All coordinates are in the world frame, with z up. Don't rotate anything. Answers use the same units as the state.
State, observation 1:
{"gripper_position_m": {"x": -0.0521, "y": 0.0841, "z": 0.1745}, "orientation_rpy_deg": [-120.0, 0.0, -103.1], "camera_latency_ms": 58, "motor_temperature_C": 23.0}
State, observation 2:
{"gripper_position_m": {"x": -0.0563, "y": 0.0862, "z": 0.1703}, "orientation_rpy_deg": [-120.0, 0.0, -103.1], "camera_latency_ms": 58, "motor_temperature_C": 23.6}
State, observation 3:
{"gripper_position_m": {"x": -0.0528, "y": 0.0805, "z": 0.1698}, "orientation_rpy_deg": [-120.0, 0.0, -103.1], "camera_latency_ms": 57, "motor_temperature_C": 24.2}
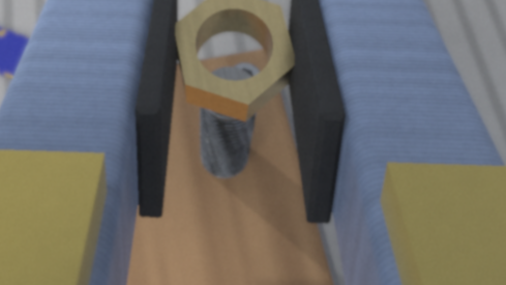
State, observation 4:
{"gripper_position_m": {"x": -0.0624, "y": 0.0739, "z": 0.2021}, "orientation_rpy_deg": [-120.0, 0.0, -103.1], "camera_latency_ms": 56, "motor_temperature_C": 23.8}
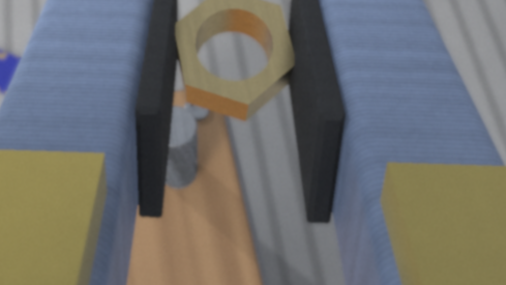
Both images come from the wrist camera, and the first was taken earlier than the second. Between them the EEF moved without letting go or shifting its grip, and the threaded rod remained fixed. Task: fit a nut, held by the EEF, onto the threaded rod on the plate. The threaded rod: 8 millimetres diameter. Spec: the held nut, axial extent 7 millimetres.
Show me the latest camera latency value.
56 ms
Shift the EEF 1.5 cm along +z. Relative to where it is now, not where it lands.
{"x": 0.0000, "y": 0.0000, "z": 0.0150}
